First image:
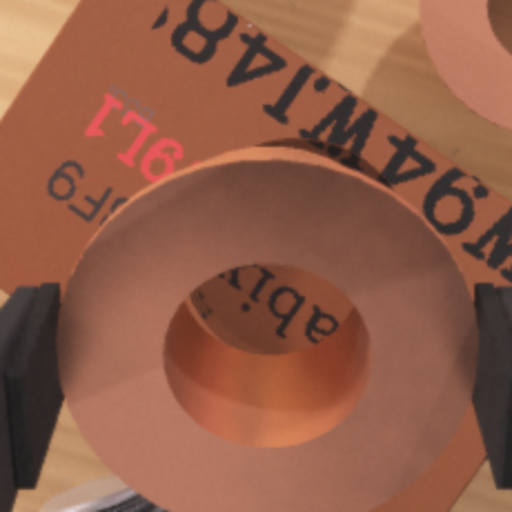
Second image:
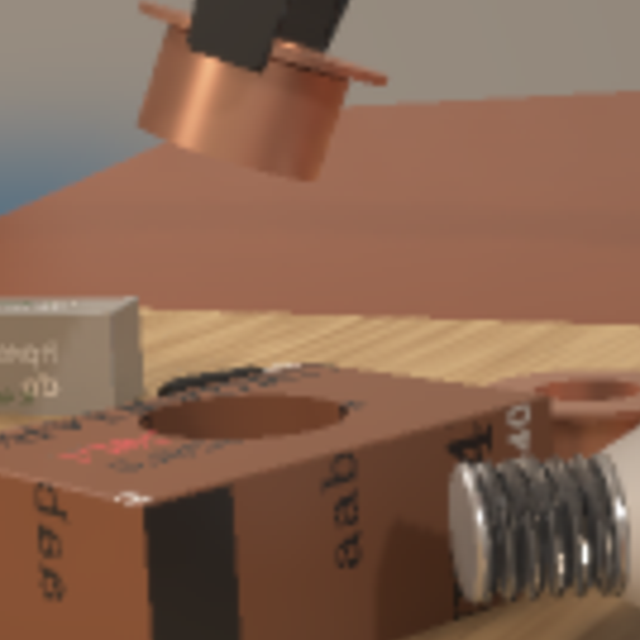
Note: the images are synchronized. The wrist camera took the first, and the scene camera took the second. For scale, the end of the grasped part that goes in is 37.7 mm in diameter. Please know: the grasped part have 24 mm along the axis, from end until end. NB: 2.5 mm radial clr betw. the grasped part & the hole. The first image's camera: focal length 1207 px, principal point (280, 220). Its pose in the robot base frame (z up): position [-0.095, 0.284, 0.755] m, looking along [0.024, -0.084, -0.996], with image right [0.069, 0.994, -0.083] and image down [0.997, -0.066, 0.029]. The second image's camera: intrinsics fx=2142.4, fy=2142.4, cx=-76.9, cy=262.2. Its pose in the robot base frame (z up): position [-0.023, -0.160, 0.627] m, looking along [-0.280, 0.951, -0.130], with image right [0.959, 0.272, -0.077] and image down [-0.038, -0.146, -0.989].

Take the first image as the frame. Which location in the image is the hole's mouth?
(296, 254)
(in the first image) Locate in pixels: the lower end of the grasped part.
(270, 275)
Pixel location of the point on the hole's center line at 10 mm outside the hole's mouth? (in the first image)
(292, 257)
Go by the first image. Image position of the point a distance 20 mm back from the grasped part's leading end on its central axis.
(267, 343)
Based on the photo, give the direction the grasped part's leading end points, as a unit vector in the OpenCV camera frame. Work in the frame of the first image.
[0.00, -0.38, 0.92]
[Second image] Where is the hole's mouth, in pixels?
(242, 416)
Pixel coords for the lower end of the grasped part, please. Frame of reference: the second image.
(226, 152)
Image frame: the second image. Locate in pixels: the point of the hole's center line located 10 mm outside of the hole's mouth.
(239, 367)
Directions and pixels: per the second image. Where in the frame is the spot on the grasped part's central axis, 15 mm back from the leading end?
(249, 80)
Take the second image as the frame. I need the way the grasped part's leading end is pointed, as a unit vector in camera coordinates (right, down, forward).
[-0.28, 0.94, 0.18]
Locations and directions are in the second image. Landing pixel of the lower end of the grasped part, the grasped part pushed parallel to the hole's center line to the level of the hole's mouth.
(241, 416)
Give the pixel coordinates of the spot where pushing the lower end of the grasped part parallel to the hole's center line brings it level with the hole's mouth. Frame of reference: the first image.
(296, 253)
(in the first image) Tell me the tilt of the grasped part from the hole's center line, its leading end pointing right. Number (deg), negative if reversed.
-4.2
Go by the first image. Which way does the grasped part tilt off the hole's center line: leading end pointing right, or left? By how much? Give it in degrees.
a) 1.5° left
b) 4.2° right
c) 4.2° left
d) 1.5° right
c
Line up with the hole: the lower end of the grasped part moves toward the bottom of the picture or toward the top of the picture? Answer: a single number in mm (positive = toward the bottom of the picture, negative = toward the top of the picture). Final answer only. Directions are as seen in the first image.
0.2
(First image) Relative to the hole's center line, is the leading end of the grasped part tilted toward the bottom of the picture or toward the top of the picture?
up
